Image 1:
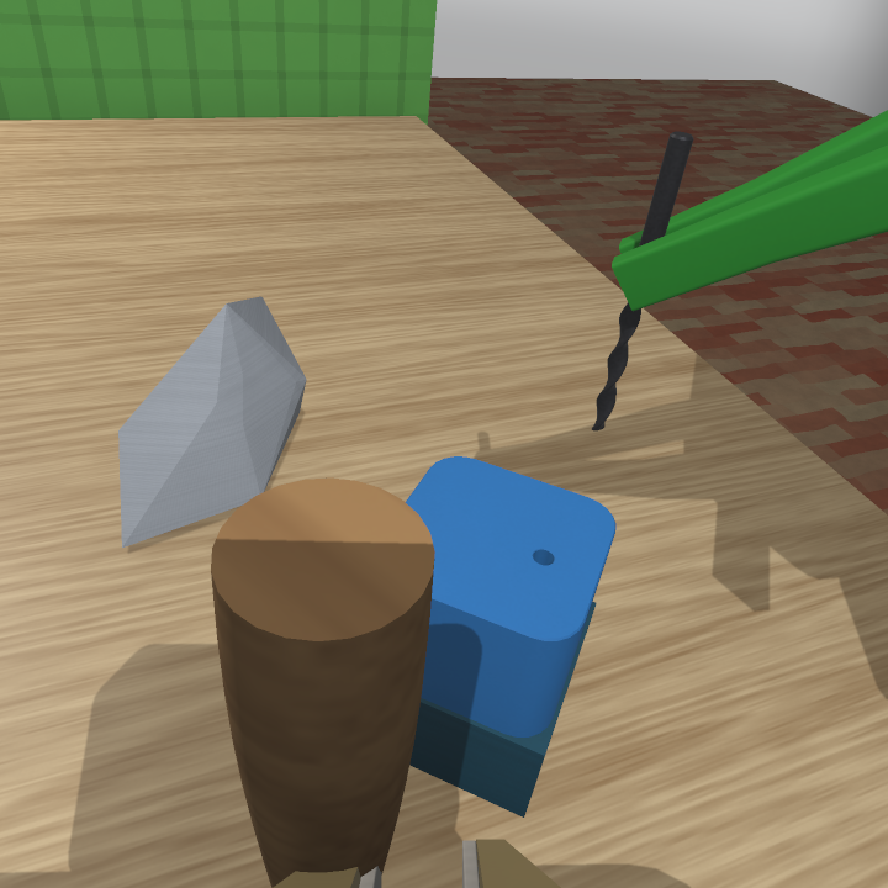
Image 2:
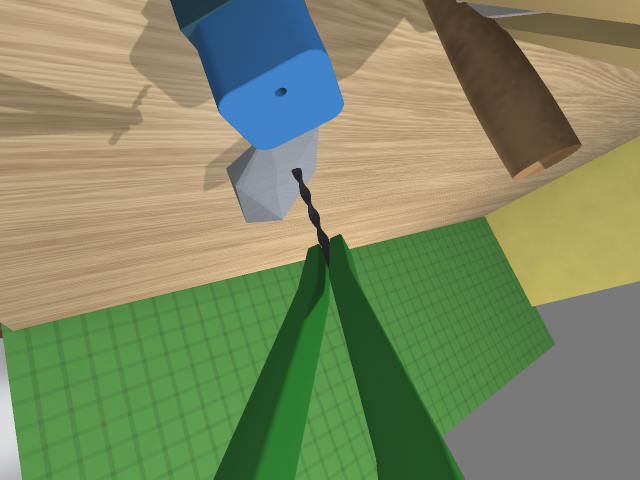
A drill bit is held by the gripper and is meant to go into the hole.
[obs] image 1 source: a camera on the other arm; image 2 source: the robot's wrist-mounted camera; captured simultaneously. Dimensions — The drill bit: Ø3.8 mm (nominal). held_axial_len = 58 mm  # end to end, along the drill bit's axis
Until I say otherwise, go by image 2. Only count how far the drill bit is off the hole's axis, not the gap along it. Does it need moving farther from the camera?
Yes.
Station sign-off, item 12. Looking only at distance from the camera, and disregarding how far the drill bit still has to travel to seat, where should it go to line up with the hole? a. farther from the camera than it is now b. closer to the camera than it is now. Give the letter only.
a
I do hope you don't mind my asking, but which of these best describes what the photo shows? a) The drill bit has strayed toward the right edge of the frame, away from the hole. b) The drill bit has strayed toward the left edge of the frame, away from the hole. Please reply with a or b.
b
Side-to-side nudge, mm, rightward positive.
6 mm
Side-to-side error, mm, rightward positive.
-6 mm
